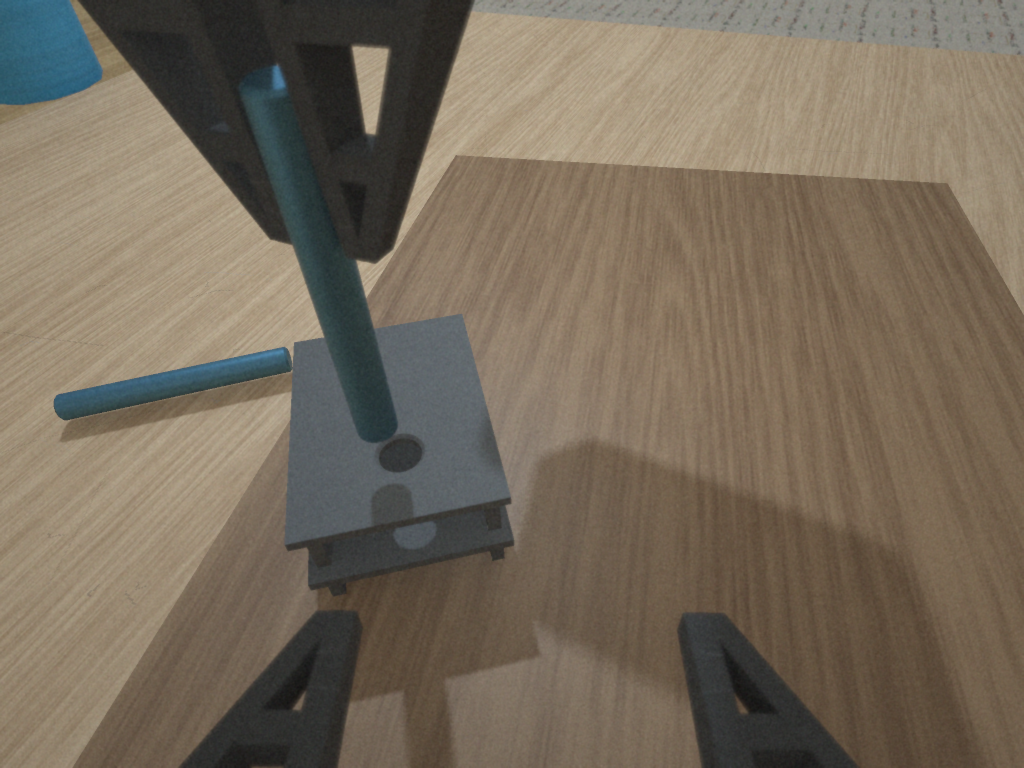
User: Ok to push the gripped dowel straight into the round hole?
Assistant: Not yet. Swing the gripped dowel's top 4° to the far side, pivoting on its bottom. Shift the gripped dowel 2.8 mm right and 2.5 mm to the far side. Then slide it straight in.

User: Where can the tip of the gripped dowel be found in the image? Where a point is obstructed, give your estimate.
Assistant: (378, 428)

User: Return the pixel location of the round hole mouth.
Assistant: (399, 452)

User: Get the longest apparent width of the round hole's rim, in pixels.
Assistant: 44

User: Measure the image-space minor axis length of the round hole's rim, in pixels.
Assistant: 33

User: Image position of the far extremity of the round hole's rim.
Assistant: (395, 437)

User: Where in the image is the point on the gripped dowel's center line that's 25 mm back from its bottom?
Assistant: (350, 335)

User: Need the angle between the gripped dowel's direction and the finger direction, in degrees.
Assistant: 7

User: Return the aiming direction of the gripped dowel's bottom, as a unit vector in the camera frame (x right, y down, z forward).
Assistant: [0.02, 0.66, 0.75]

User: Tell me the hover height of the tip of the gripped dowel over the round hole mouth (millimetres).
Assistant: 11.9

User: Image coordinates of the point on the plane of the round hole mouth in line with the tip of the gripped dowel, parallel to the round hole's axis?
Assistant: (389, 465)
